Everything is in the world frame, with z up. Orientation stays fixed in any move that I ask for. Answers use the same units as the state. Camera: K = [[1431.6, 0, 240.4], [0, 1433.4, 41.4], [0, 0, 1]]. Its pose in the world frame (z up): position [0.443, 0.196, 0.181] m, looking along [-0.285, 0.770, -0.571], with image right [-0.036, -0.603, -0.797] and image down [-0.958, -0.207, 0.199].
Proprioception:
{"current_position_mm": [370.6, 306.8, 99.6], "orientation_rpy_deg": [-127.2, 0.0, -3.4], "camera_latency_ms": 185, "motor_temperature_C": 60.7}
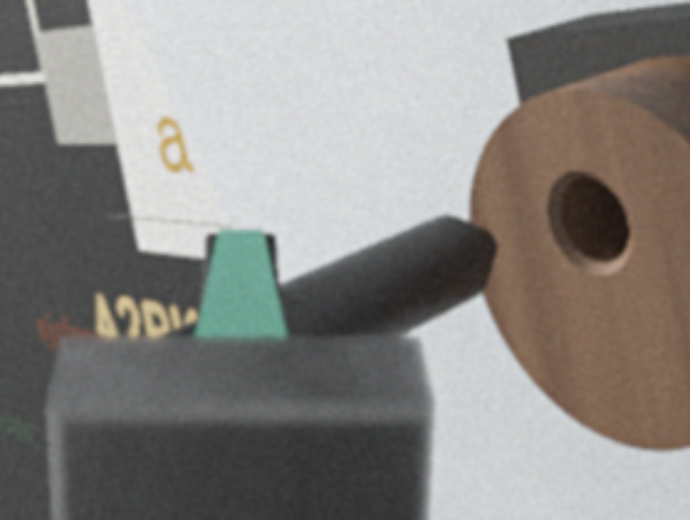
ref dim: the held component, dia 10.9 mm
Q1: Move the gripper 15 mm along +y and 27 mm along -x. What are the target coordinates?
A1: [343.6, 321.8, 99.6]
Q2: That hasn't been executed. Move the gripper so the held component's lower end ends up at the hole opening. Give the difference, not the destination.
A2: [-2.3, -1.2, -18.7]
